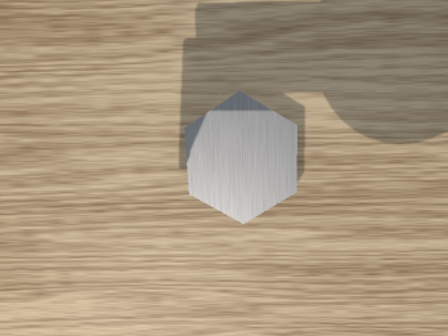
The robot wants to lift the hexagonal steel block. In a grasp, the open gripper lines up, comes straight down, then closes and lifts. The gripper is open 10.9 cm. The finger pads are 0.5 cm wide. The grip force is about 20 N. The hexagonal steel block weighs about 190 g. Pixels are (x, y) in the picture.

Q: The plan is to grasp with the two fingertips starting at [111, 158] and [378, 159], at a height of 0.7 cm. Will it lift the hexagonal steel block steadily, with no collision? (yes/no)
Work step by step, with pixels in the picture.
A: Way in: clear.
The fingers overlap it by 0.8 cm from their tips.
Width at the pads: 4.2 cm
Once gripped, the pads press on it head-on.
Weight: about 190 g
Center of mass: [242, 159], 0.0 cm horizontally from the middle of where it's gripped
The pads can hold that.
Answer: yes
